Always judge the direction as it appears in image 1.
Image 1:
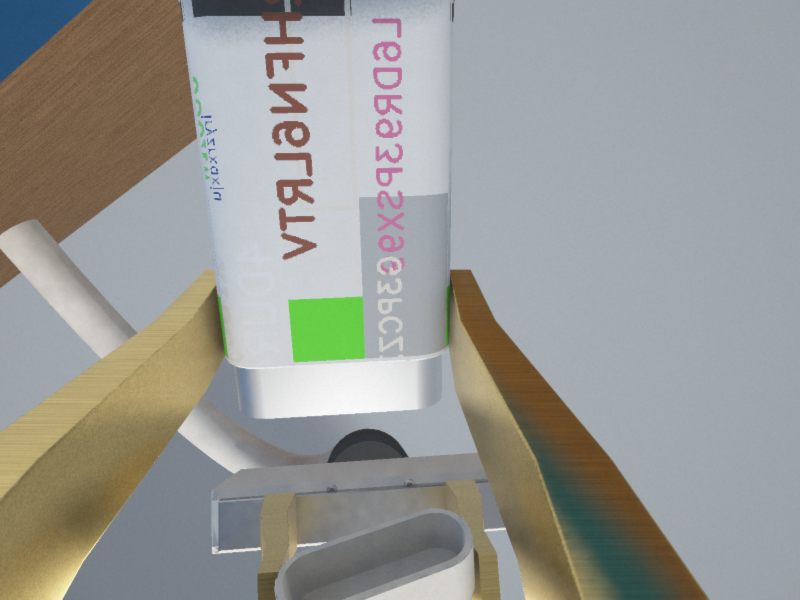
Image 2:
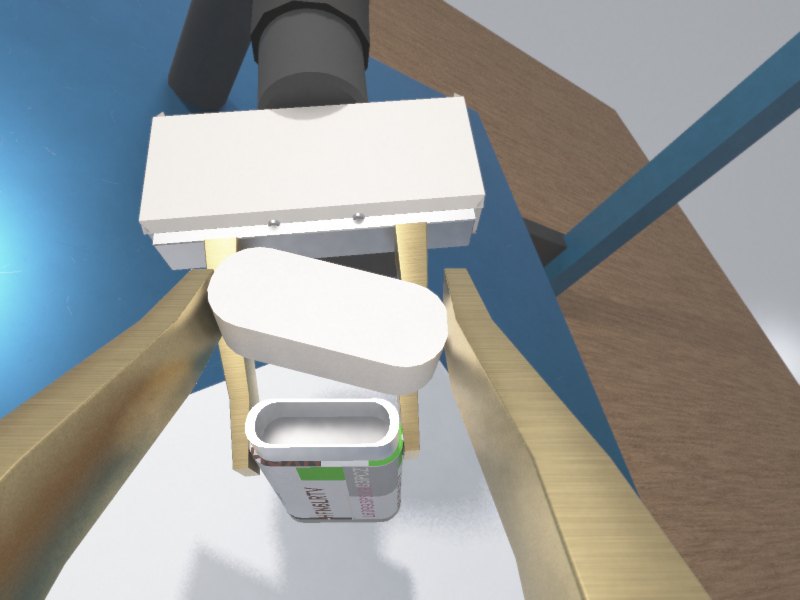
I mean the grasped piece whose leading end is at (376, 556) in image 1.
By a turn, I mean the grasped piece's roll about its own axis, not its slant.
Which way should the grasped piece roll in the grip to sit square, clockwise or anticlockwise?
Clockwise
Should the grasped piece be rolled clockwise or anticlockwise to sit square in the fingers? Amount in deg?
13.7° clockwise
